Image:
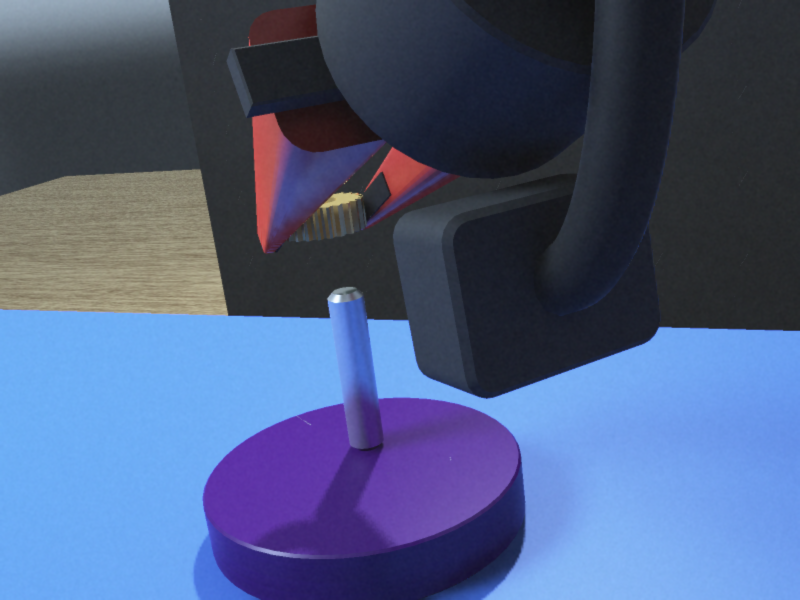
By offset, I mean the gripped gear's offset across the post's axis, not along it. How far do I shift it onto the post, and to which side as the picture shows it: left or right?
4.4 mm to the right
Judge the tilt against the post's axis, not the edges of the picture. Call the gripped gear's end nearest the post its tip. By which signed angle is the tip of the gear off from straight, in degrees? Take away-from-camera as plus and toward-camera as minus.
-2°
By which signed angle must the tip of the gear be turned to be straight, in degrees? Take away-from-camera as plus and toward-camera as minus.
+2°
